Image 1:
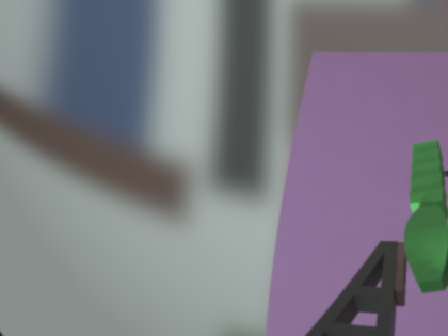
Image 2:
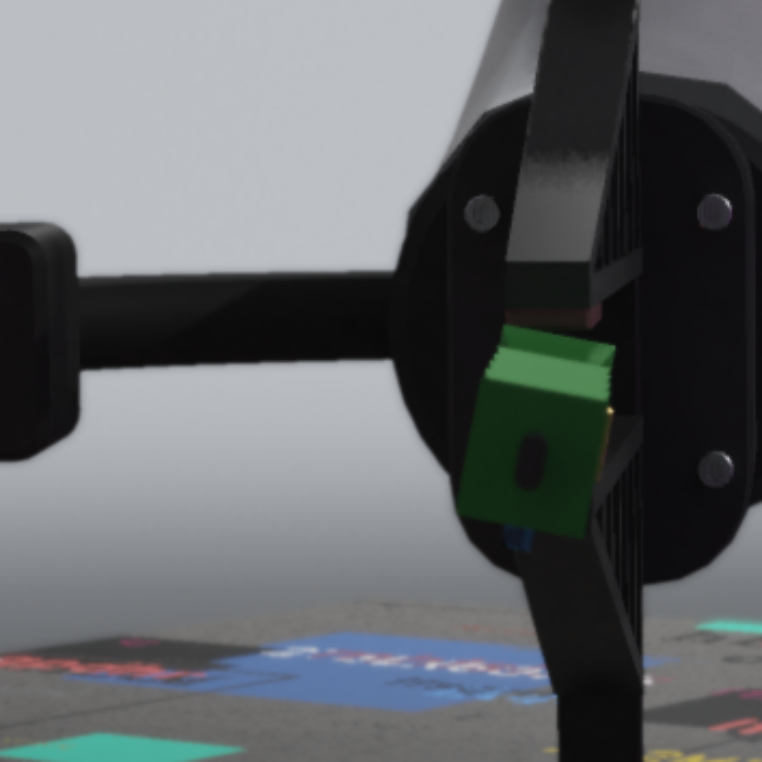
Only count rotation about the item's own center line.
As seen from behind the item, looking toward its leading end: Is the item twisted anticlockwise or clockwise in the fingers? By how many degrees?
11° anticlockwise
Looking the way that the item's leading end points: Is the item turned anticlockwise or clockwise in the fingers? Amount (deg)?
11° anticlockwise
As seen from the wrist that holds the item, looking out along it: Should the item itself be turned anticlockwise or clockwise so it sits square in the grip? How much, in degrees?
11° clockwise
